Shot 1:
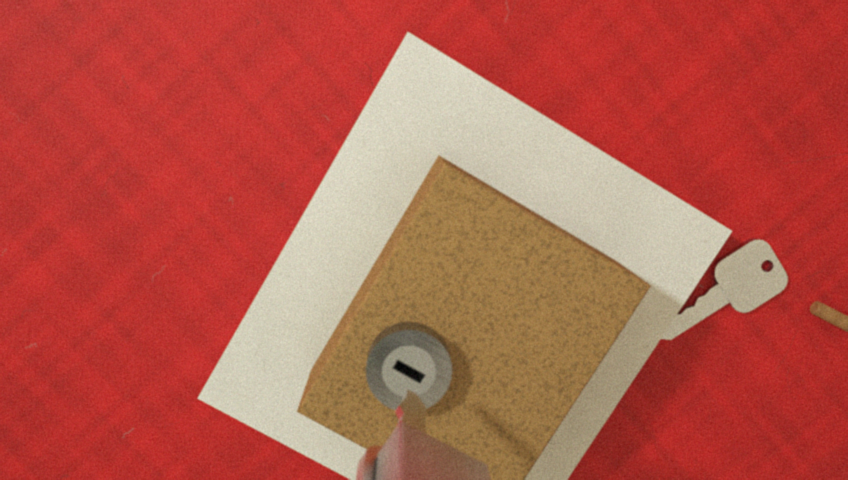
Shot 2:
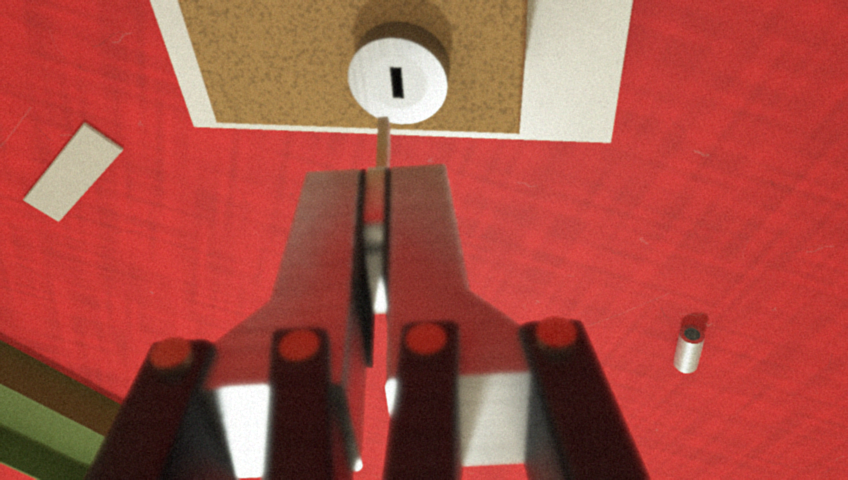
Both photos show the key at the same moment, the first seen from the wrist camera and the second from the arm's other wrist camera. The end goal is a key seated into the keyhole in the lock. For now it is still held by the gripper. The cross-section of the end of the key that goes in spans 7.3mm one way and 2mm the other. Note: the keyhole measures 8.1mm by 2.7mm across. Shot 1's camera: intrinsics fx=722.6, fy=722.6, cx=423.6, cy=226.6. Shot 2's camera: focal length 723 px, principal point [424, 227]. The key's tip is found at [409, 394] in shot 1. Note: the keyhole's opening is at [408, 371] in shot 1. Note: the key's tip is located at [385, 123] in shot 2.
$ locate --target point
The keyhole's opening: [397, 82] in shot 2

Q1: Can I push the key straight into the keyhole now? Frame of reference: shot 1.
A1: No. Tilt the key's rear end 10.0° toward the camera, pivoting on its leading end. Then slide it straight in.
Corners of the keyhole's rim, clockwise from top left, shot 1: [397, 359], [425, 374], [420, 383], [392, 368]
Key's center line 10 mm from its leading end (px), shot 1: [408, 420]
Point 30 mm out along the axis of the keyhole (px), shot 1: [410, 423]
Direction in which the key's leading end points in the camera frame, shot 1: [0.00, -0.33, 0.94]
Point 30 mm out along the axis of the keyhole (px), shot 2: [370, 173]
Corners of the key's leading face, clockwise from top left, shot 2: [379, 119], [389, 118], [390, 128], [380, 128]
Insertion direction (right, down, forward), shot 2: [0.14, -0.70, 0.70]
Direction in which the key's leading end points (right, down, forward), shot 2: [-0.02, -0.65, 0.76]
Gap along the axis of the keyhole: 14.6 mm
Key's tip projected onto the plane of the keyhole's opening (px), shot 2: [397, 82]
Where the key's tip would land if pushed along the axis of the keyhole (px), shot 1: [409, 371]
